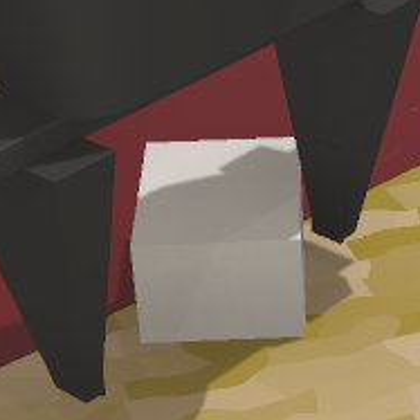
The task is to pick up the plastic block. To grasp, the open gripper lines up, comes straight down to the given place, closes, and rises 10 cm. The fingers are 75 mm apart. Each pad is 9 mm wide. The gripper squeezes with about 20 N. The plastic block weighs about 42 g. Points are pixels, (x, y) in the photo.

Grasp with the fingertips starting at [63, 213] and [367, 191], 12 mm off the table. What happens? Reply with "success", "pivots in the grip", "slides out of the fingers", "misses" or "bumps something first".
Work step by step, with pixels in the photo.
Way in: clear.
The fingers overlap it by 14 mm from their tips.
Width at the pads: 37 mm
Once gripped, the pads press on it head-on.
Weight: about 42 g
Center of mass: [223, 236], 19 mm horizontally from the middle of where it's gripped
The pads can hold that.
Answer: success
